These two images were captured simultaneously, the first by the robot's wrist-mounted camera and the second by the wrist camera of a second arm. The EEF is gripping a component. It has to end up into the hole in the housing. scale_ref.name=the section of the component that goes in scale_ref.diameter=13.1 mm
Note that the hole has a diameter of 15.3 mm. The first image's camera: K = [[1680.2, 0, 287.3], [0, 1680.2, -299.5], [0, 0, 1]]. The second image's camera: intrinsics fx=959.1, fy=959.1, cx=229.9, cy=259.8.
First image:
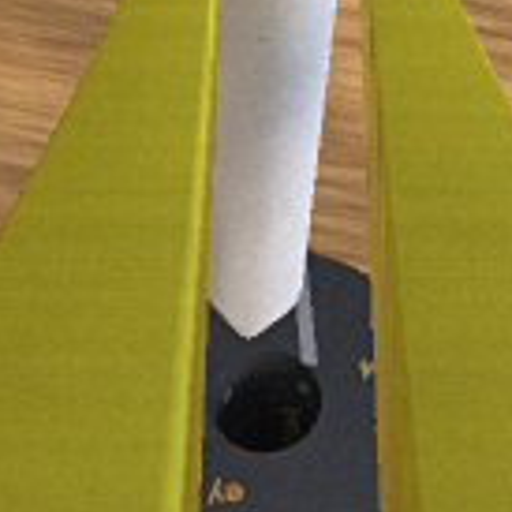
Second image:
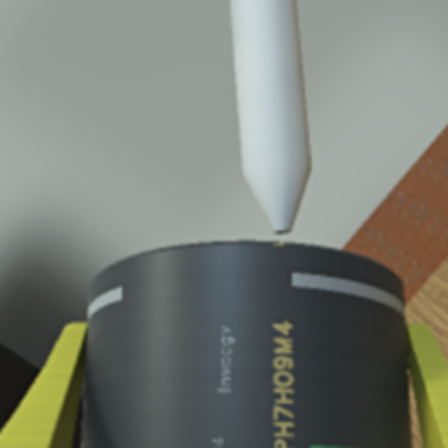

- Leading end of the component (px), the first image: [248, 326]
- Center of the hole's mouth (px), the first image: [266, 400]
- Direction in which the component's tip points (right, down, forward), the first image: [-0.06, 0.78, 0.63]
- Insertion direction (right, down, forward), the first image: [0.05, 0.81, 0.58]
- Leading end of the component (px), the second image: [282, 232]
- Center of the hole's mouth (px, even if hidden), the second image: [259, 285]
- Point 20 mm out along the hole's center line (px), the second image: [259, 183]
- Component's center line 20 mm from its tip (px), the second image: [274, 130]
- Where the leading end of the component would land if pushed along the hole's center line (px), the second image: [283, 287]
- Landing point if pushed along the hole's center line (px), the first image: [253, 372]

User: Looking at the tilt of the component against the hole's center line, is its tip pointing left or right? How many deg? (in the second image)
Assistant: 4 deg right

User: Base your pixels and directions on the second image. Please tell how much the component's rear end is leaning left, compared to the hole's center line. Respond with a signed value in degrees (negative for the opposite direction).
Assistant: 4

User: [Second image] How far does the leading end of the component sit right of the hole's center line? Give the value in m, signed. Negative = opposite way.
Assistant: 0.0044

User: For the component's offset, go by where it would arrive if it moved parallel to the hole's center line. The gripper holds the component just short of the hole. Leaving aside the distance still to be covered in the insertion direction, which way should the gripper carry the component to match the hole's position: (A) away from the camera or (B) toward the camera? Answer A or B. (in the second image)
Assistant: B

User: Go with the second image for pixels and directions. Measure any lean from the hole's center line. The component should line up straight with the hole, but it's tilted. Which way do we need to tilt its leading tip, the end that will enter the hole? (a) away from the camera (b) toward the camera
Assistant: b

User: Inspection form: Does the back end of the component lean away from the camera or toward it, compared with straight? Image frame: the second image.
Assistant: The back end leans 6° toward the camera.

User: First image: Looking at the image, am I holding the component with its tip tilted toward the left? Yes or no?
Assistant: Yes

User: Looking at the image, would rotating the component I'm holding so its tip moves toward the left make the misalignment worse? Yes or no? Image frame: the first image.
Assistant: Yes
